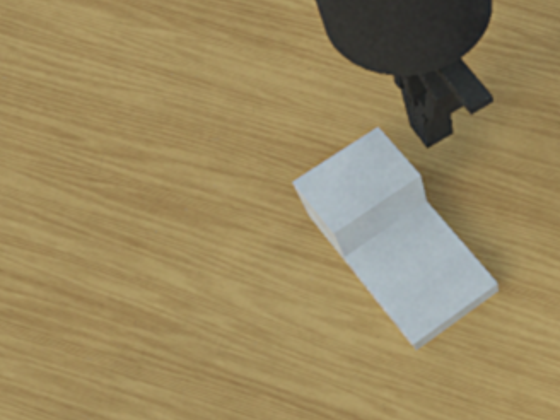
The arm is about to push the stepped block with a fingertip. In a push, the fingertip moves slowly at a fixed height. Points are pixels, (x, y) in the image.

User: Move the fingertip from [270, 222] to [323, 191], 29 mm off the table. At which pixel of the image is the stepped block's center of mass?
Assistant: [380, 219]

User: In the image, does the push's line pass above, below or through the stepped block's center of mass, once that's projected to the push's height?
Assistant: Above it

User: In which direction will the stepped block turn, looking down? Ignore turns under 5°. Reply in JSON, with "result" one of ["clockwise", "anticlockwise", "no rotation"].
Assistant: {"result": "clockwise"}
